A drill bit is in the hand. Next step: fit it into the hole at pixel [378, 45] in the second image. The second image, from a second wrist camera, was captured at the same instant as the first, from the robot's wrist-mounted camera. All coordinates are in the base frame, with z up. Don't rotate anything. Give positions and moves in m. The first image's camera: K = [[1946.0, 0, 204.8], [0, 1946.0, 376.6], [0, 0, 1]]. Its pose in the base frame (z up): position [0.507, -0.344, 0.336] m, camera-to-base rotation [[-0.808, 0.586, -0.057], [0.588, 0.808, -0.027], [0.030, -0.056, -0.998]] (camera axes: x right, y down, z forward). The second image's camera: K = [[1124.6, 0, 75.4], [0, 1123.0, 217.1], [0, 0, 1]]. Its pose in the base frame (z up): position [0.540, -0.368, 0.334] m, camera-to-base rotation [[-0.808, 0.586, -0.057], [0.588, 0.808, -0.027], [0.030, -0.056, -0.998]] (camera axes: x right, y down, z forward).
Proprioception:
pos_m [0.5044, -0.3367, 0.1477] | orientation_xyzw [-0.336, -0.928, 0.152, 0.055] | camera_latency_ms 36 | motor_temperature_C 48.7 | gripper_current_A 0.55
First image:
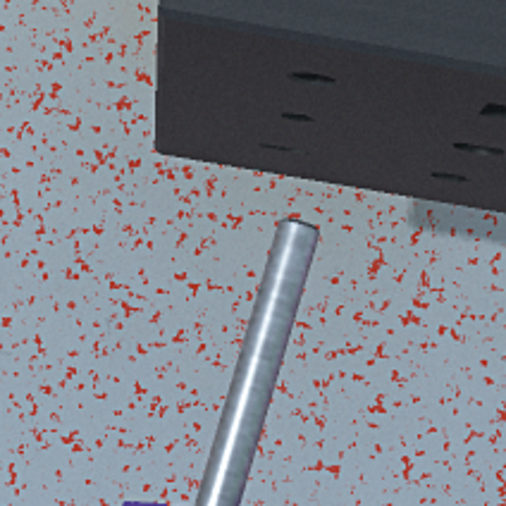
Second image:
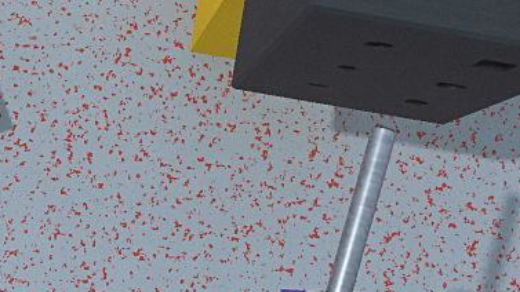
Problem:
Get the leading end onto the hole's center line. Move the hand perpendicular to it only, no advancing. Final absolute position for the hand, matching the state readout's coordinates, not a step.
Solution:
[0.5048, -0.3371, 0.1387]
